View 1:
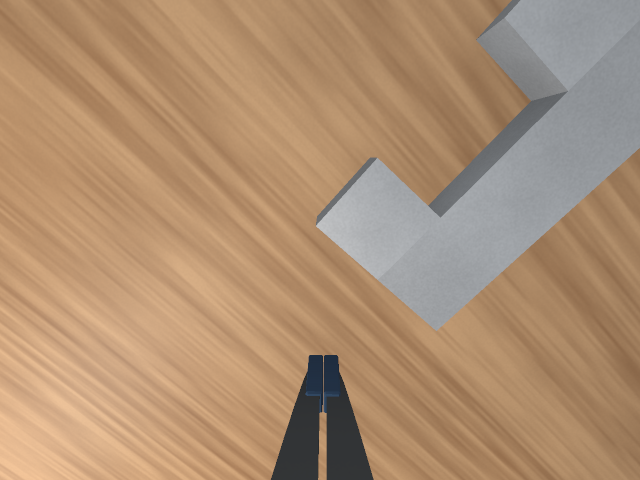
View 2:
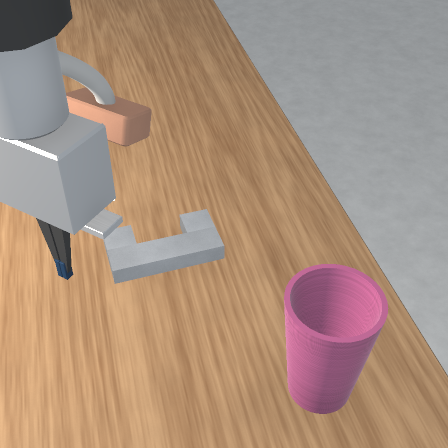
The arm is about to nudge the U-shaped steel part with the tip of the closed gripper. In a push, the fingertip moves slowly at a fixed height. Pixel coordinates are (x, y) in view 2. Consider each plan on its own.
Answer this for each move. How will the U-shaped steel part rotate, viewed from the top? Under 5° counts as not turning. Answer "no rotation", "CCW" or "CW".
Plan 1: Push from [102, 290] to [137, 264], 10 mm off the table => CW
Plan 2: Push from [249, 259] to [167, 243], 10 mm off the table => CCW
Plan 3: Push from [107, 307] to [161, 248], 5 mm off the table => CW
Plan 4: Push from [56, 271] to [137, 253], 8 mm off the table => no rotation
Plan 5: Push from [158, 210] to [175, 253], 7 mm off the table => CW
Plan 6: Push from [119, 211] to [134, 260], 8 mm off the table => CCW
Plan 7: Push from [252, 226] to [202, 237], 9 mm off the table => no rotation
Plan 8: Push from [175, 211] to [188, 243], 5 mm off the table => CW
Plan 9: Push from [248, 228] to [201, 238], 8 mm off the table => no rotation
